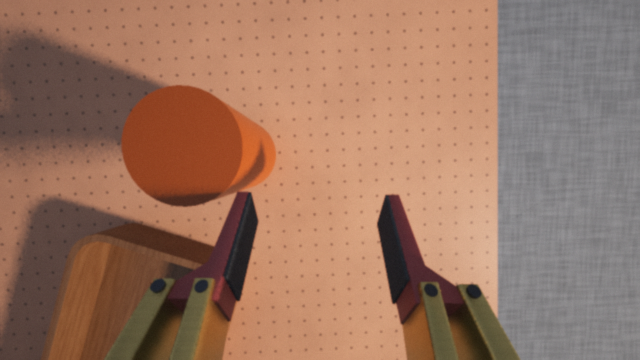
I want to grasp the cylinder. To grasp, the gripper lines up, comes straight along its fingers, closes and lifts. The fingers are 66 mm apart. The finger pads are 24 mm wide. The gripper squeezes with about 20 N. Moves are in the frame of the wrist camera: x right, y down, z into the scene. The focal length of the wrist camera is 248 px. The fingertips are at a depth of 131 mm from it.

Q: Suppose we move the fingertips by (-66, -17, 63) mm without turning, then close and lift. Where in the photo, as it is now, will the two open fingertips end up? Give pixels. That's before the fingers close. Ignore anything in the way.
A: (191, 176) and (276, 178)

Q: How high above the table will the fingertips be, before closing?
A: 22 mm

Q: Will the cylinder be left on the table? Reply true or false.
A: false

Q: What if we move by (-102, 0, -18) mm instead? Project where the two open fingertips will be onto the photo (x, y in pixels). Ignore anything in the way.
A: (19, 211) and (165, 214)
